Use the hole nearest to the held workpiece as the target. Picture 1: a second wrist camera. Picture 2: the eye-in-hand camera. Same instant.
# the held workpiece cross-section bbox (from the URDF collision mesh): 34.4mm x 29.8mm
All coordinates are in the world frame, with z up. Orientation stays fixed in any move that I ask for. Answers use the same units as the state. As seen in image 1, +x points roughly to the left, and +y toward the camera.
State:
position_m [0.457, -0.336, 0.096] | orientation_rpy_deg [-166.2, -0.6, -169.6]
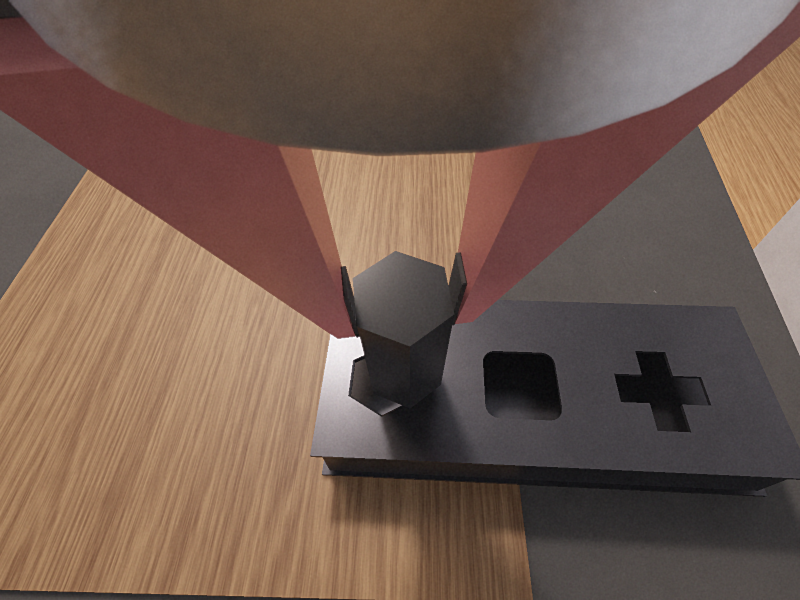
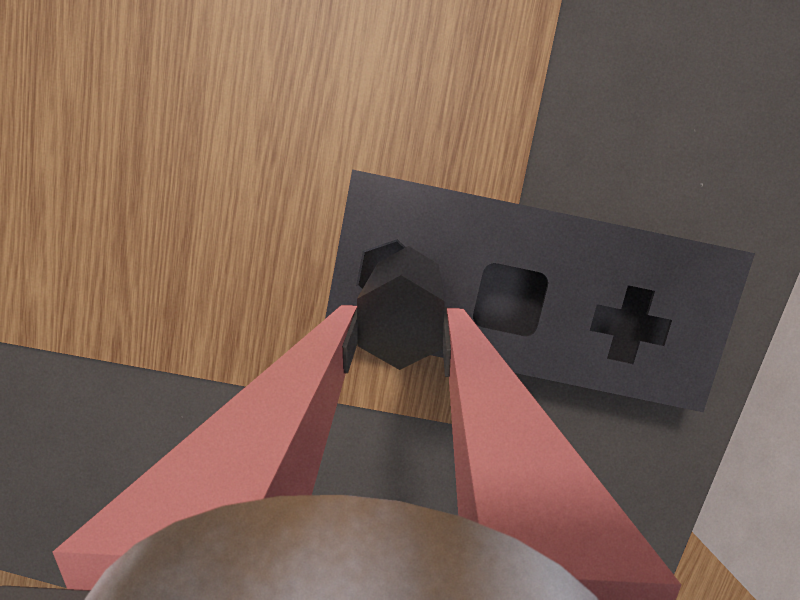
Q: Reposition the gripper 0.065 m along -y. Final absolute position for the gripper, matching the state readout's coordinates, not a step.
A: [0.457, -0.401, 0.096]
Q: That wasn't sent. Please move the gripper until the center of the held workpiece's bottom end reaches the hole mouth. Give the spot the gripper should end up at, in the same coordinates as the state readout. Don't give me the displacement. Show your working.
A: Now at [0.457, -0.336, 0.096]
Move by [0.010, 0.000, -0.009]
x: 0.457 + 0.010 = 0.467
y: -0.336 + 0.000 = -0.336
z: 0.096 - 0.009 = 0.087
So: [0.467, -0.336, 0.087]
